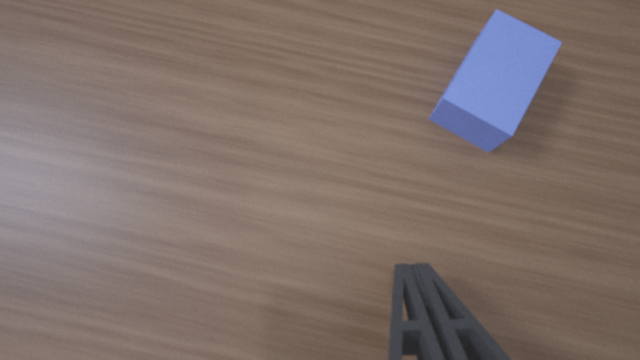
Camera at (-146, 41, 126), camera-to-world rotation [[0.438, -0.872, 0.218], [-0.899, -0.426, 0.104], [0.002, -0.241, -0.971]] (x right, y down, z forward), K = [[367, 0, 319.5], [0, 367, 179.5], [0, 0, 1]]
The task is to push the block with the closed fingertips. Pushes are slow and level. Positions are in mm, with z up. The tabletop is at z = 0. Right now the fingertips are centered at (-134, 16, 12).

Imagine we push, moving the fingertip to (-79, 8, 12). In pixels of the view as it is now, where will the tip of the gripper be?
(499, 127)

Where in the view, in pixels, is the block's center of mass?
(492, 82)

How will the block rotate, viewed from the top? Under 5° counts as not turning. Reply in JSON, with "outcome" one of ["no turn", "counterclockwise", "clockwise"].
{"outcome": "counterclockwise"}

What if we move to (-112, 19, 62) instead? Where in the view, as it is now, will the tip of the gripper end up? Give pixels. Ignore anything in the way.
(505, 149)

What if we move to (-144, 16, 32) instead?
(414, 306)
